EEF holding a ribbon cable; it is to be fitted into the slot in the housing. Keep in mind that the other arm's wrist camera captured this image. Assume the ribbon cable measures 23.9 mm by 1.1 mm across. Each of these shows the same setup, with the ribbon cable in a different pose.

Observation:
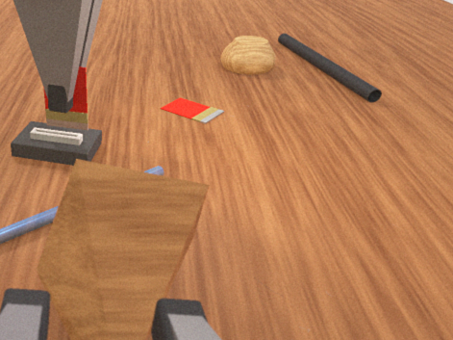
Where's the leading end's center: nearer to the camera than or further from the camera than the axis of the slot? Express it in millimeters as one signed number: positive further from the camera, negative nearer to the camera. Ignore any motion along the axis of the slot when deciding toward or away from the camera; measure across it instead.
-2

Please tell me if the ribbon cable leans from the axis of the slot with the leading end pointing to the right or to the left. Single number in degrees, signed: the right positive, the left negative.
1

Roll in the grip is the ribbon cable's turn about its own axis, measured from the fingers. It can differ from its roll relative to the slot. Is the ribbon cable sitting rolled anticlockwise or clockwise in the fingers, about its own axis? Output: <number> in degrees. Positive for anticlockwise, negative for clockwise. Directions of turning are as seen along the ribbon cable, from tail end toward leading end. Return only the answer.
1

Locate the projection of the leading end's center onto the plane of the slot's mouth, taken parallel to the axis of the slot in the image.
x=67, y=134

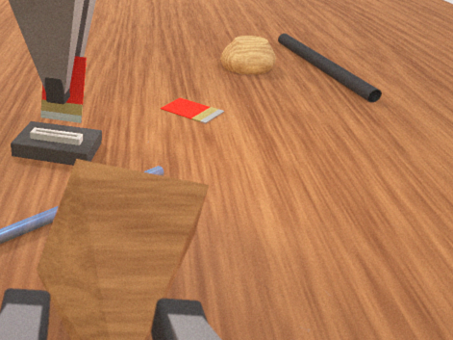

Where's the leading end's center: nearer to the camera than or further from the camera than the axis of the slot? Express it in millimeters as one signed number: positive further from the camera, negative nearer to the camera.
3

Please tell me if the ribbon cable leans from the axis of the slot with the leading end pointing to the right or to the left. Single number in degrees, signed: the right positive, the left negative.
-6

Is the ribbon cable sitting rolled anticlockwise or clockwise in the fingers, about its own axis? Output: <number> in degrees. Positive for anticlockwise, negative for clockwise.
0

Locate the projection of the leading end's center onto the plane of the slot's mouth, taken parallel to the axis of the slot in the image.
x=61, y=130

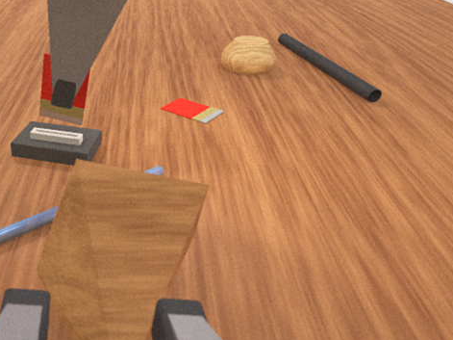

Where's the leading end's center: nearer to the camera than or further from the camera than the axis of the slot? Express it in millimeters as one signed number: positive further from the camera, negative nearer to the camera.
-6

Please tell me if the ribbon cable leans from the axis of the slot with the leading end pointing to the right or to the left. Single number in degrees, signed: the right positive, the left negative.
-8

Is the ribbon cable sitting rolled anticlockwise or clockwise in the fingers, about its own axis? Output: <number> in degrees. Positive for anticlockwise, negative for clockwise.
-13

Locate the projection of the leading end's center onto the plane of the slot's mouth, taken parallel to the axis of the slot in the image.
x=61, y=137

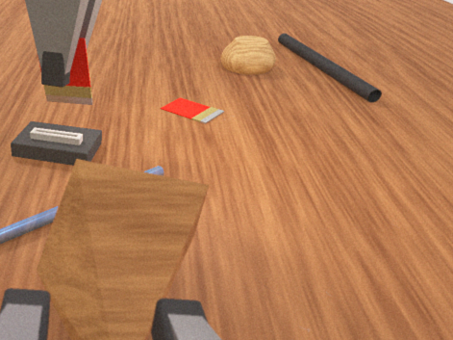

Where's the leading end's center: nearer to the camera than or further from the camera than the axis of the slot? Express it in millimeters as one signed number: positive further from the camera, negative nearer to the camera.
-17

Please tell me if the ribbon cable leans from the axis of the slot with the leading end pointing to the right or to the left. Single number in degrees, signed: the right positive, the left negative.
7

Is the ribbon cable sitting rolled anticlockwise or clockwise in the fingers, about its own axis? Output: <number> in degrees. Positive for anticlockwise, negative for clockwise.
-1

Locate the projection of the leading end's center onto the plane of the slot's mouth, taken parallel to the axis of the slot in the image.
x=71, y=147

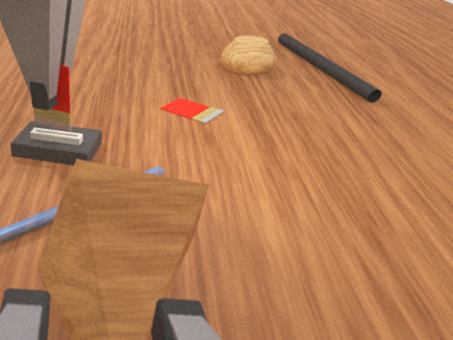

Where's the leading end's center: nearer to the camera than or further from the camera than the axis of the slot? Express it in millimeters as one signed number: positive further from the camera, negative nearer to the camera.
0

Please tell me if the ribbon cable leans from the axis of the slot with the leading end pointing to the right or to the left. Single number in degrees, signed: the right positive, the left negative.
-1

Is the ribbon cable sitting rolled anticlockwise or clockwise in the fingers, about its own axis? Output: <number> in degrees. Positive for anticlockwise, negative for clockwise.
-2

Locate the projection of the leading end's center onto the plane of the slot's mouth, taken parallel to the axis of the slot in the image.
x=52, y=133

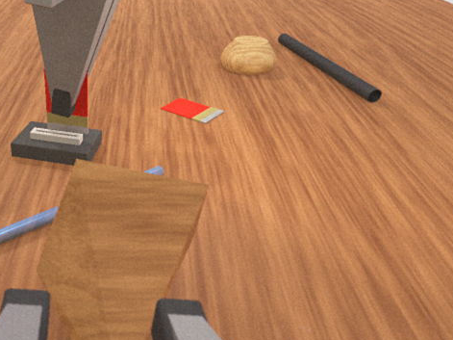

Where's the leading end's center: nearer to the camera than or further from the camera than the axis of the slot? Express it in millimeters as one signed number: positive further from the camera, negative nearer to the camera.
2

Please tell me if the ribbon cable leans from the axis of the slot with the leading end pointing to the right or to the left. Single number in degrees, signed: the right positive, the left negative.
0

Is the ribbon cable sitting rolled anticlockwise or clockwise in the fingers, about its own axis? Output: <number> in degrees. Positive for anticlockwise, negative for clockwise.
0

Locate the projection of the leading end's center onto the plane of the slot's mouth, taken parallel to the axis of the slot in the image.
x=67, y=131
